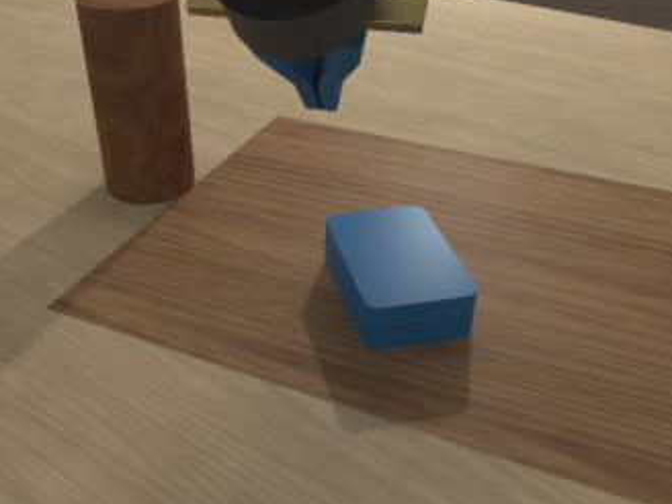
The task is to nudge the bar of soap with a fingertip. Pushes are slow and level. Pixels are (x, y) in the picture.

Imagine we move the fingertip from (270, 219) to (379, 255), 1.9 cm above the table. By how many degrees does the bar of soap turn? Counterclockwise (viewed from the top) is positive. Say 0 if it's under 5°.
-19
